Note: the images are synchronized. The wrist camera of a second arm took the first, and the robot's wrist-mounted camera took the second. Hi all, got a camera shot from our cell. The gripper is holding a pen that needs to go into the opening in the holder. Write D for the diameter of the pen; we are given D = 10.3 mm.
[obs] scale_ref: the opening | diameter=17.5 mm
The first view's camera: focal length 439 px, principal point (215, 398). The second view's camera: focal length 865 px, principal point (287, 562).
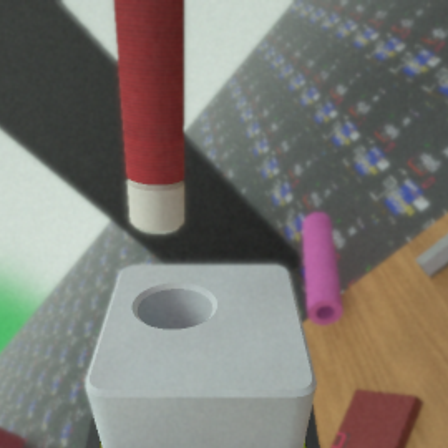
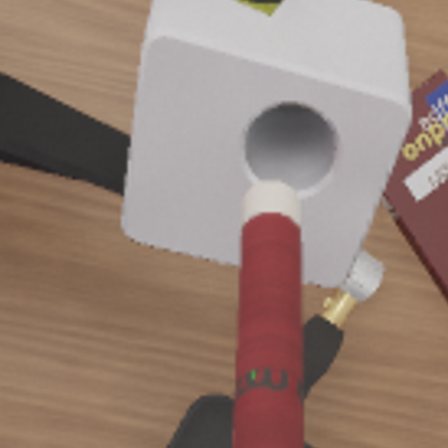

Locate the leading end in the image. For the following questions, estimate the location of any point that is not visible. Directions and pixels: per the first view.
(157, 225)
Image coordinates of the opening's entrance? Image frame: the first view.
(174, 304)
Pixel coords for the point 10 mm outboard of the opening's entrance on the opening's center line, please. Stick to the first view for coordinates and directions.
(171, 264)
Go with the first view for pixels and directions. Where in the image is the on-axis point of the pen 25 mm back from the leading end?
(151, 63)
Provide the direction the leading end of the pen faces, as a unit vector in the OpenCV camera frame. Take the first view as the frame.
[-0.05, 0.74, 0.67]
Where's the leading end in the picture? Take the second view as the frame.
(271, 203)
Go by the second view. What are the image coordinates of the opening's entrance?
(290, 152)
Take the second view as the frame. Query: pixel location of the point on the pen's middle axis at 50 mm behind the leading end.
(268, 430)
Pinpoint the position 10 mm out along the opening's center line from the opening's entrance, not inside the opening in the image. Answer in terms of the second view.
(288, 184)
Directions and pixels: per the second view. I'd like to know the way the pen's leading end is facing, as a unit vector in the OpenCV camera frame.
[0.00, -0.87, 0.50]
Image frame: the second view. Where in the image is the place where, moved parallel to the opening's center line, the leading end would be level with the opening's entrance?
(275, 139)
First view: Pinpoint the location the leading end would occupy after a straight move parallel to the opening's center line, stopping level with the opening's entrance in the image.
(165, 312)
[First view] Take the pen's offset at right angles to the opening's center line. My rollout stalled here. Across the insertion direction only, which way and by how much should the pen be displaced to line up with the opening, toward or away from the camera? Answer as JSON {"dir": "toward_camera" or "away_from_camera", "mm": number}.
{"dir": "away_from_camera", "mm": 3.0}
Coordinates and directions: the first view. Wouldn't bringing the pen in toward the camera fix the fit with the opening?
No
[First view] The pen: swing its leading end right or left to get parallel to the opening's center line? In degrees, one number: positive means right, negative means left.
3
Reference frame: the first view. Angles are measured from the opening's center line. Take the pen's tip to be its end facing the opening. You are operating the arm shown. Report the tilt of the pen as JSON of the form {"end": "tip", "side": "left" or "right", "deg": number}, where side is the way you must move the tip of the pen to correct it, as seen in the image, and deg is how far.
{"end": "tip", "side": "right", "deg": 3}
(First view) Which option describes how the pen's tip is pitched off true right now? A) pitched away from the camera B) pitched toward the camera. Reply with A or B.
B
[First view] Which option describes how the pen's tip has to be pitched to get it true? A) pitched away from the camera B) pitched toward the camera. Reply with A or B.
A
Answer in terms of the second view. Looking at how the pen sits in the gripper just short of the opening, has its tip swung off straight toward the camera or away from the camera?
Its tip has swung 3° toward the camera.
